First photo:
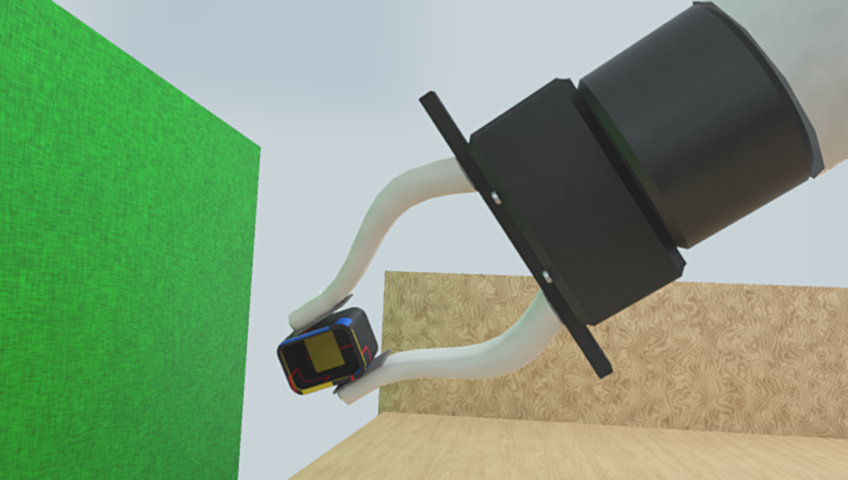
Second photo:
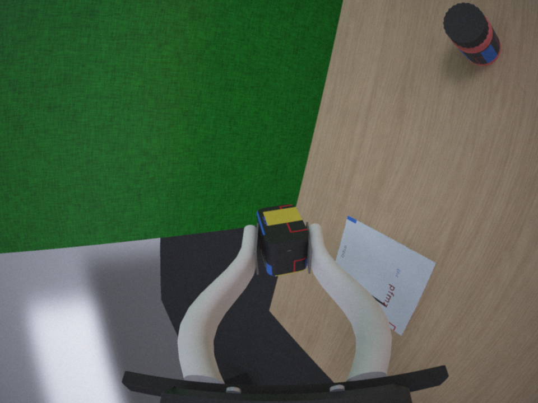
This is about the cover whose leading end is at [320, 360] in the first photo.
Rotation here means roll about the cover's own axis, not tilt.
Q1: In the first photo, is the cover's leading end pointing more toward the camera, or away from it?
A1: Toward
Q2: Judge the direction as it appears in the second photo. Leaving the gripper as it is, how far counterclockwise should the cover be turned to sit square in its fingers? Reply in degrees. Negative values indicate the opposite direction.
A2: -13
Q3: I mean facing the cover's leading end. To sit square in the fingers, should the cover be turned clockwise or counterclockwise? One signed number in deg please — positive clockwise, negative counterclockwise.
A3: -13
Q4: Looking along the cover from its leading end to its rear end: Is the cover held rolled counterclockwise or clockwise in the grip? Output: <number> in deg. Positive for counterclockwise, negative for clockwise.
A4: -13
